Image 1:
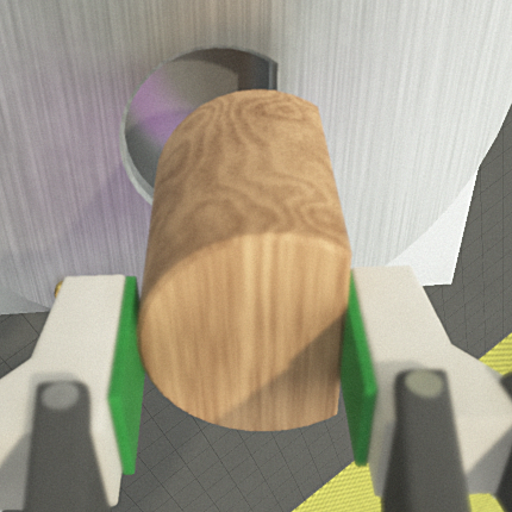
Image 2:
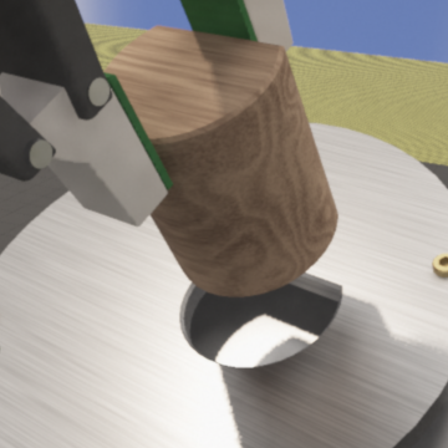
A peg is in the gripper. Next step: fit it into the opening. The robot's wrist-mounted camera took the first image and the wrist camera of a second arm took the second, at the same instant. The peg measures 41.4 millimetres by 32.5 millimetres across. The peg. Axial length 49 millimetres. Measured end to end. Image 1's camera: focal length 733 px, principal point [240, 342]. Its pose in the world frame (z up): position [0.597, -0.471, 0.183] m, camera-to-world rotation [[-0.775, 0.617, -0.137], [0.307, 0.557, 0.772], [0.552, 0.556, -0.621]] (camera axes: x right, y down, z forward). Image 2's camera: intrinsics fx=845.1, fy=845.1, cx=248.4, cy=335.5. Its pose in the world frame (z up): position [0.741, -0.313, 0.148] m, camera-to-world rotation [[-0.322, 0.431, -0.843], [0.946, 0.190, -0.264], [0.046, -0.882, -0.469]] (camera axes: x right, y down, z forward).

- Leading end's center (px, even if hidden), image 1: [256, 185]
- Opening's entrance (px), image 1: [218, 143]
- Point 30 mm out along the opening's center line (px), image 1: [230, 216]
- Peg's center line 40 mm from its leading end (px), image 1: [266, 309]
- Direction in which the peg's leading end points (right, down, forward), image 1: [-0.02, -0.67, 0.74]
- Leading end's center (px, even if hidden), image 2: [256, 231]
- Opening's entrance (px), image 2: [259, 299]
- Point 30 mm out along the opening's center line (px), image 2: [227, 215]
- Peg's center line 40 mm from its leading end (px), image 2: [200, 105]
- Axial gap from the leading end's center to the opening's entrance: 19 mm
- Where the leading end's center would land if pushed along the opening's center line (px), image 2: [274, 282]
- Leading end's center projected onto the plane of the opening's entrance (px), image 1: [247, 143]
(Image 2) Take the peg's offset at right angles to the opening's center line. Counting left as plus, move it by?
5 mm
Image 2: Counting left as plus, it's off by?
-5 mm
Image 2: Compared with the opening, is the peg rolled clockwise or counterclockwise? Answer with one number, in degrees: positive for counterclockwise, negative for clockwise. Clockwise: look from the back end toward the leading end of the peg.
+1.0
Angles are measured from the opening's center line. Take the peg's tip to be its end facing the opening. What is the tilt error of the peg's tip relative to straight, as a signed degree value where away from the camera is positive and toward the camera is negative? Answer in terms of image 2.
+2.7°
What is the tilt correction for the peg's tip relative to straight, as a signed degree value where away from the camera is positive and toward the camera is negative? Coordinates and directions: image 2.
-2.7°
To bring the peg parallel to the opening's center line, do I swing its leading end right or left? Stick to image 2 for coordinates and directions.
Left
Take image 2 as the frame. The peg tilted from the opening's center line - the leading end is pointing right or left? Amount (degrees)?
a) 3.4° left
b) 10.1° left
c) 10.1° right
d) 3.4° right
d
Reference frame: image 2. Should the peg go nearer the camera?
Yes
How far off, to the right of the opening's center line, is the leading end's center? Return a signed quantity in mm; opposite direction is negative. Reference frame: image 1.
+6
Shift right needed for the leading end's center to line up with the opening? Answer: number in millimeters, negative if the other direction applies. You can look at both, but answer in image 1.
-6
